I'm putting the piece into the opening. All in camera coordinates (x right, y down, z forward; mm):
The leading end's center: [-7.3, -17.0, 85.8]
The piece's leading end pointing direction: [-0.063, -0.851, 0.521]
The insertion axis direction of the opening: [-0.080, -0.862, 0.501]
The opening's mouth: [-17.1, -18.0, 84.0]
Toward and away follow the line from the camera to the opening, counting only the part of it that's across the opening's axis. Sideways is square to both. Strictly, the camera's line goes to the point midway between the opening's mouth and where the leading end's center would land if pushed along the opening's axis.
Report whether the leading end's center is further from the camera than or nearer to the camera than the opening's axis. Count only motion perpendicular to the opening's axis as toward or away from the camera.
further
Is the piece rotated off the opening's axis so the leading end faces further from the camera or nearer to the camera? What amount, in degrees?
1 degree further
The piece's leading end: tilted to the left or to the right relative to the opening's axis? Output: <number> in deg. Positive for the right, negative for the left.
1
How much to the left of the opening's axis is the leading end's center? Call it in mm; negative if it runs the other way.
-9.9
